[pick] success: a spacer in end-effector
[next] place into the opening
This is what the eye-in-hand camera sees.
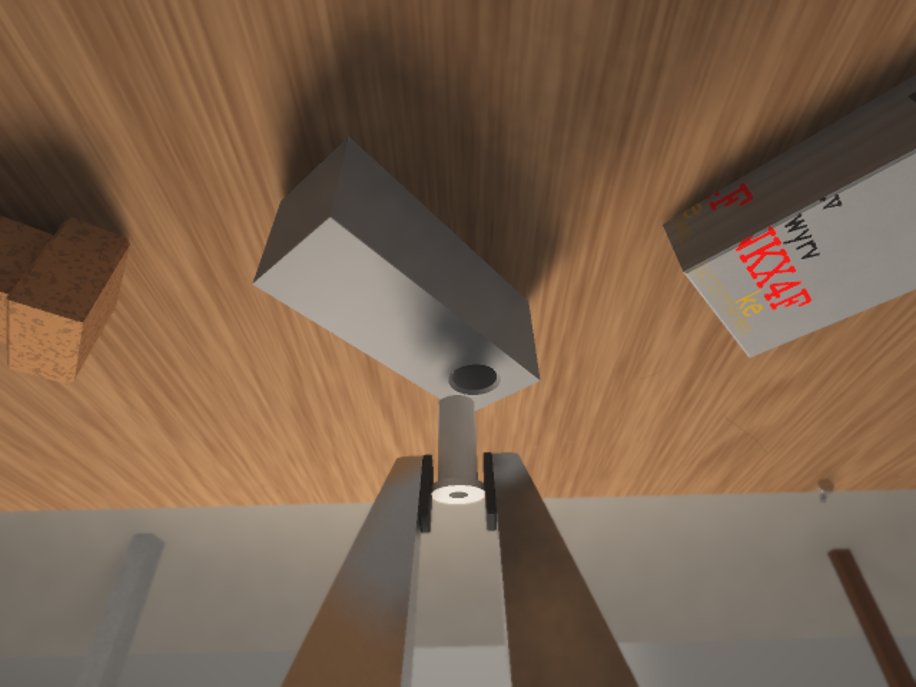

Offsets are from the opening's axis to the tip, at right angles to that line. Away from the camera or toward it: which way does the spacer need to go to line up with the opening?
toward
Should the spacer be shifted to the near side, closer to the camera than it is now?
Yes
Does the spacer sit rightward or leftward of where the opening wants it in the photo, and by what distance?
Leftward, 5.3 mm
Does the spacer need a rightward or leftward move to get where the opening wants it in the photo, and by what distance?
Rightward, 5.3 mm
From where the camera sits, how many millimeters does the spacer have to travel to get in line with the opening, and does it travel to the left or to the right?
5.3 mm, to the right
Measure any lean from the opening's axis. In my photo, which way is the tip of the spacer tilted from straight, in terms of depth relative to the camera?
Toward the camera
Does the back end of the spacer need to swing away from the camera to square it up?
No
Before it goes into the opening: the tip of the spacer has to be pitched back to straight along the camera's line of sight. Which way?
Away from the lens
